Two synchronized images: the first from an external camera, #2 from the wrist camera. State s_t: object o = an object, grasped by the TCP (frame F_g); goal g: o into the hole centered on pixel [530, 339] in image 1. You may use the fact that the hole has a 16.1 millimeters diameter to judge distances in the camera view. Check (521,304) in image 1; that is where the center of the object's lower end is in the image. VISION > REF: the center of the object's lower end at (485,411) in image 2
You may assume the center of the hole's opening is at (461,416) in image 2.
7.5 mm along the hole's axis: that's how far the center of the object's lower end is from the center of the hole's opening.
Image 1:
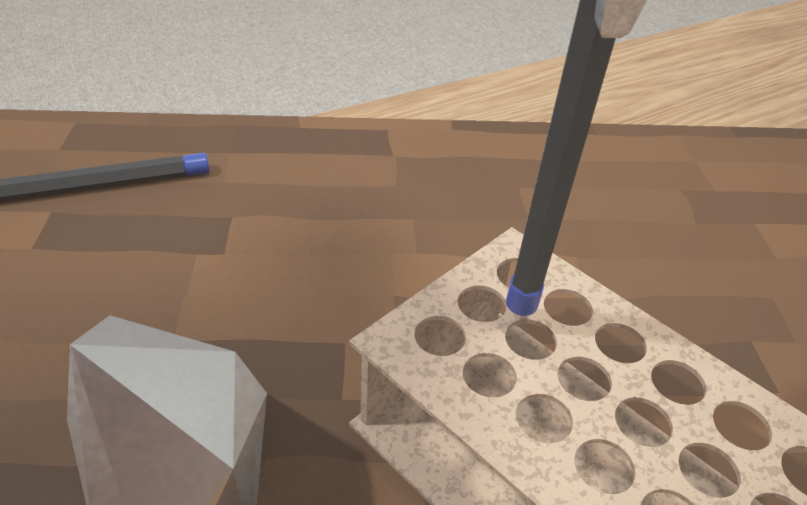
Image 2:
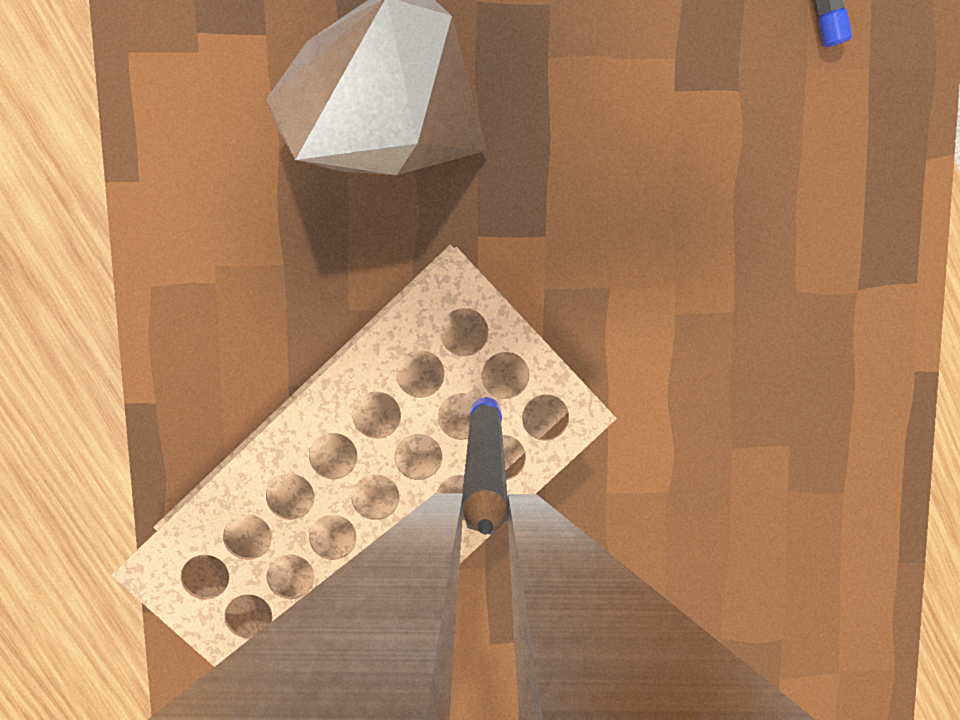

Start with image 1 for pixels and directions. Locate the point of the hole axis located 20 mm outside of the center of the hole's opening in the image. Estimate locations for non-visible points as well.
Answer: (543,295)

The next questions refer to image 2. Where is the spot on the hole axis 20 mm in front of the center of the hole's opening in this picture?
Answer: (465,430)

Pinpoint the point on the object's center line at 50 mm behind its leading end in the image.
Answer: (485,448)

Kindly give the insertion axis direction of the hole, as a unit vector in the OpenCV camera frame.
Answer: [-0.08, -0.16, 0.98]

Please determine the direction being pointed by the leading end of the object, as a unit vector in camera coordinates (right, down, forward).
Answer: [0.01, -0.13, 0.99]

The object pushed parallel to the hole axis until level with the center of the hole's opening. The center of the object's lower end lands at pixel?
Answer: (484,407)

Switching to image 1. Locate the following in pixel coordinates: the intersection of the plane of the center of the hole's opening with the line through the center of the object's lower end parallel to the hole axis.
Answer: (517,320)

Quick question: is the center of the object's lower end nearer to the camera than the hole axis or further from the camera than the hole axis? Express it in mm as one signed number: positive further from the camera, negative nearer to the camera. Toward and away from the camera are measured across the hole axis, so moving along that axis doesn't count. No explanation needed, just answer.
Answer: 6

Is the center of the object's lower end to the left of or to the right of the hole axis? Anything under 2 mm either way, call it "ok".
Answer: left

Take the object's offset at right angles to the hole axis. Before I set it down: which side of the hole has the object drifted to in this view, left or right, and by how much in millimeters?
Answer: Left, 6 millimeters

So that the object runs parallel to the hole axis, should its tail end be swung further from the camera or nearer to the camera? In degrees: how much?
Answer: further, 5°

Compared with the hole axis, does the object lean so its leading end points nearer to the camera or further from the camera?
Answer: further

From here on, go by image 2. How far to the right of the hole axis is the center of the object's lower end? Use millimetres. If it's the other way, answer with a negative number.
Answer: 7

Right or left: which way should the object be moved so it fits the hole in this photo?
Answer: left

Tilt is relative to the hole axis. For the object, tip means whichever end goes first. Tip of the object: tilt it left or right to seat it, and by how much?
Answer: Left by 5°

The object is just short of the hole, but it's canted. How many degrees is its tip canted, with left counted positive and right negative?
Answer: -5°
